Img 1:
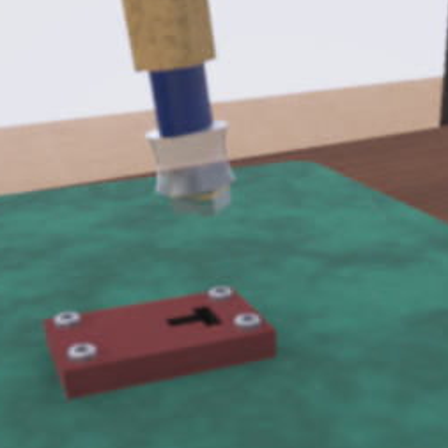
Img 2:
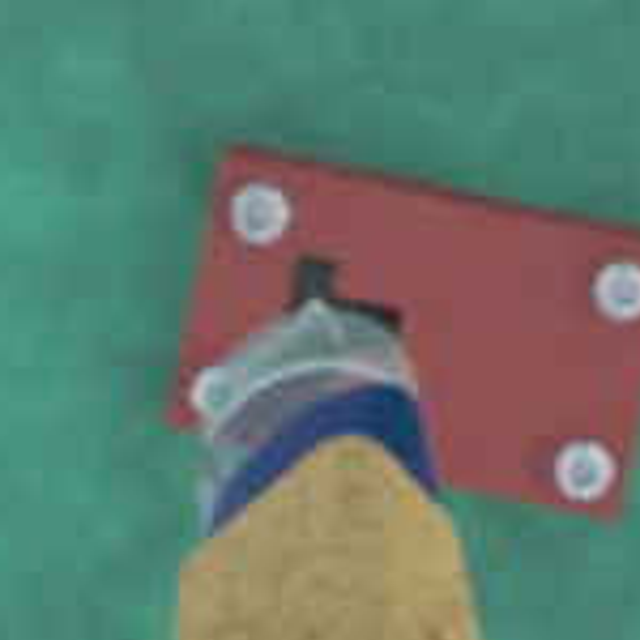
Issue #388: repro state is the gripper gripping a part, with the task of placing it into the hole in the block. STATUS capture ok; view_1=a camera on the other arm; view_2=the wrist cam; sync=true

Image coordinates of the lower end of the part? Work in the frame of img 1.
(200, 210)
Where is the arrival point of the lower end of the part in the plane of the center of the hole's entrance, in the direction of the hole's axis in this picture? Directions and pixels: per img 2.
(317, 291)
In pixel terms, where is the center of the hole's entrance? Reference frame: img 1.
(192, 318)
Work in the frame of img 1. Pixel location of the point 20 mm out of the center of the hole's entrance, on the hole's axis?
(186, 244)
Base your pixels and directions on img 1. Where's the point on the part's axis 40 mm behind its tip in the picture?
(171, 29)
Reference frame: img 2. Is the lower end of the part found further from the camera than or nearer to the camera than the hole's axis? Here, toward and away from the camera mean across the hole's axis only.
Nearer
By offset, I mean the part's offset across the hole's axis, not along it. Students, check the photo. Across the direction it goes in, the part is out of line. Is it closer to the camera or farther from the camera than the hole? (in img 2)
Closer
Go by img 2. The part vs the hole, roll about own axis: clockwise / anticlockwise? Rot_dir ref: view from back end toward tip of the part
Clockwise
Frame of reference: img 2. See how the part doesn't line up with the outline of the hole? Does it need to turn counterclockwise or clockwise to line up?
counterclockwise
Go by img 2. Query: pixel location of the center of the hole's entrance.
(342, 319)
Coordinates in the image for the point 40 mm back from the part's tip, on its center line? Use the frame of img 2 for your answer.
(322, 618)
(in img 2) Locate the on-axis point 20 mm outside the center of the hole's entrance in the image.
(339, 381)
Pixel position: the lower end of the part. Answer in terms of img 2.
(308, 381)
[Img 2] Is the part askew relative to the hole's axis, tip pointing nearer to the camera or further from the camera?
Nearer
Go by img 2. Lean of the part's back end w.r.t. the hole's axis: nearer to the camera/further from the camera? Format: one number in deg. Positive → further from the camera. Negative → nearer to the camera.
4.4
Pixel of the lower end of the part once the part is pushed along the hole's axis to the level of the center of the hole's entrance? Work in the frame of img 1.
(207, 320)
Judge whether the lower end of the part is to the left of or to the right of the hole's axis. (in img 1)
Right
